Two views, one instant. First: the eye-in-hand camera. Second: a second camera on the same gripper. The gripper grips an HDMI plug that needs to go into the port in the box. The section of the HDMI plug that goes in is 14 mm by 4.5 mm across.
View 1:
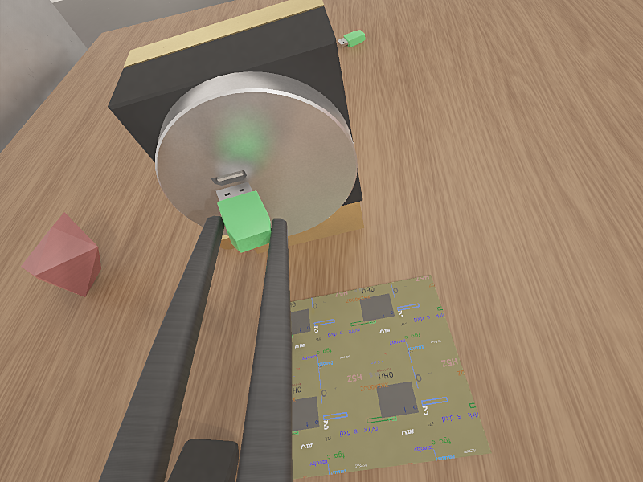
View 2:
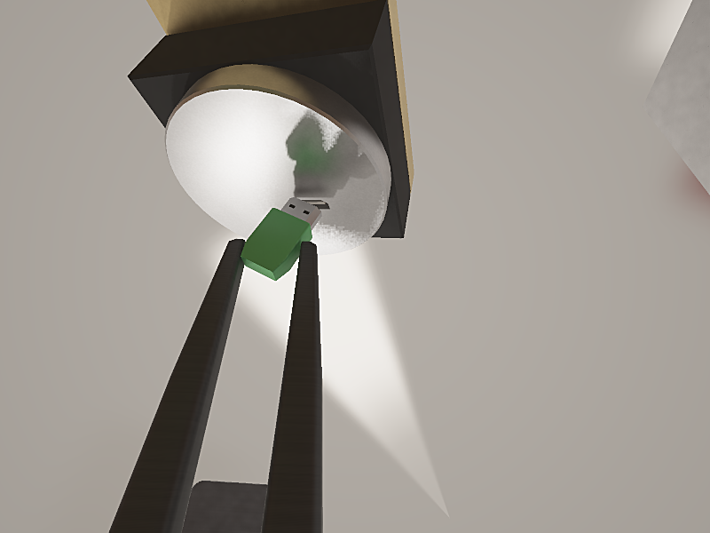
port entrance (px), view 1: (230, 178)
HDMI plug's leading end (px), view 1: (233, 189)
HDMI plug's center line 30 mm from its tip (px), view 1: (254, 239)
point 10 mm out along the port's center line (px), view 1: (229, 195)
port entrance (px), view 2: (310, 204)
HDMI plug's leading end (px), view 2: (306, 205)
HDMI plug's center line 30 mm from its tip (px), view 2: (260, 265)
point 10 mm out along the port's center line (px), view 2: (304, 224)
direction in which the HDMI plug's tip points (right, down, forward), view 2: [0.47, -0.77, 0.43]
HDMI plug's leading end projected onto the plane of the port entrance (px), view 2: (308, 198)
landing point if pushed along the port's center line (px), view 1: (233, 184)
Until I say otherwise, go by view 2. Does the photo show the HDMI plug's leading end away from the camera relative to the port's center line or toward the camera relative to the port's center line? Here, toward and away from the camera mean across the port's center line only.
toward
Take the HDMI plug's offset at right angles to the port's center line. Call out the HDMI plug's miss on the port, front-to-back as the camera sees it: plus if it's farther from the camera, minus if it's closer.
-3 mm
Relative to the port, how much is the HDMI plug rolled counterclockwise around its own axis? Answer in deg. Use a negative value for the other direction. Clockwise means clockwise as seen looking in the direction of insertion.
-13
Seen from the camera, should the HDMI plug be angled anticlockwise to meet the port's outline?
Yes
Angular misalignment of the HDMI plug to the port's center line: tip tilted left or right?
right
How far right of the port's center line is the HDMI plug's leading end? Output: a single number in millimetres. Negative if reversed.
-2
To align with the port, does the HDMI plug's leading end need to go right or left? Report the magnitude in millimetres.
right, 2 mm
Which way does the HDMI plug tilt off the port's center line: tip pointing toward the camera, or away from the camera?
toward
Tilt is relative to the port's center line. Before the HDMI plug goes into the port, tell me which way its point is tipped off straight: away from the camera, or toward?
Toward
